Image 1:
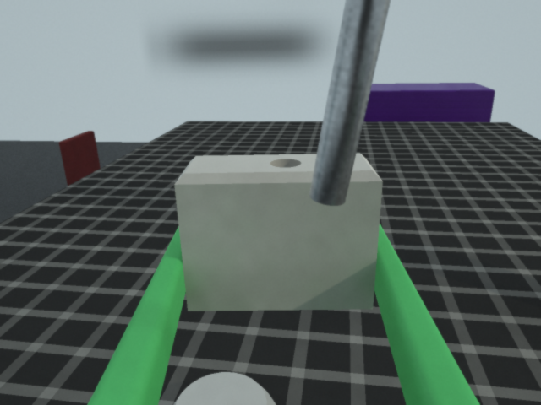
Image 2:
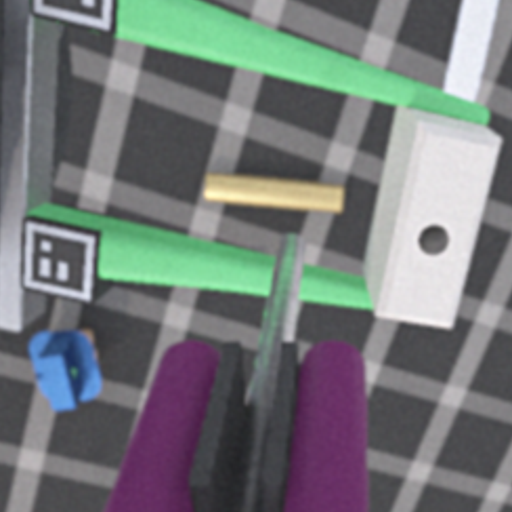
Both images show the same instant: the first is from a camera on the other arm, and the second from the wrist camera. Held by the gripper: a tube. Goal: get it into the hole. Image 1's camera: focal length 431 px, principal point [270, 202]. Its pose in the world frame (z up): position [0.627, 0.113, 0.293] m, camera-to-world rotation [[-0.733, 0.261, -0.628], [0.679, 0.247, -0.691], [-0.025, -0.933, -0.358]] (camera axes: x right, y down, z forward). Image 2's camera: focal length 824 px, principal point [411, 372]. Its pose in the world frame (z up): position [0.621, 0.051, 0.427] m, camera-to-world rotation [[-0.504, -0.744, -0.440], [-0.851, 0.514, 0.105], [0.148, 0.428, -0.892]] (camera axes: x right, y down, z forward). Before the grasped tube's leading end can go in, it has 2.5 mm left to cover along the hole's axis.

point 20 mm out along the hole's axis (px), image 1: [284, 63]
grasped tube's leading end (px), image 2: [291, 246]
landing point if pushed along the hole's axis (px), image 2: [291, 242]
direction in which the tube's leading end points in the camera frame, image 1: [-0.13, 0.90, 0.41]
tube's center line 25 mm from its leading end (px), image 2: [281, 309]
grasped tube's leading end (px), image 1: [327, 197]
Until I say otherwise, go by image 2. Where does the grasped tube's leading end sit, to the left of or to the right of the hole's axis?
left
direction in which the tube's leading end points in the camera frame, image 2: [-0.05, -0.55, 0.83]
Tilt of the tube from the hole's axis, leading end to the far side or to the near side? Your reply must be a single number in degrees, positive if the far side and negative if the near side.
-6
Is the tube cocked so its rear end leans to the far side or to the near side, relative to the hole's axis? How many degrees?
far side, 6°
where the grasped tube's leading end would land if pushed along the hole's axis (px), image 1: [326, 213]
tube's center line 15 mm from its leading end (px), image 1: [348, 95]
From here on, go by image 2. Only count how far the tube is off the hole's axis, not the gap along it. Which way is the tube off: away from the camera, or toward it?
toward
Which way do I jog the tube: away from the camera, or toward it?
away
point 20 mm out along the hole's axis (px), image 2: [452, 272]
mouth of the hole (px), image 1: [285, 163]
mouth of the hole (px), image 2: [433, 240]
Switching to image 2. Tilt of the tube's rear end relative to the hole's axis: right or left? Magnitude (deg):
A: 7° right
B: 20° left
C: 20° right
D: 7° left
D
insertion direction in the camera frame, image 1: [0.02, 0.93, 0.36]
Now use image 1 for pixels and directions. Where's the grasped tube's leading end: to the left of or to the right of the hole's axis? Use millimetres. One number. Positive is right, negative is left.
7.2
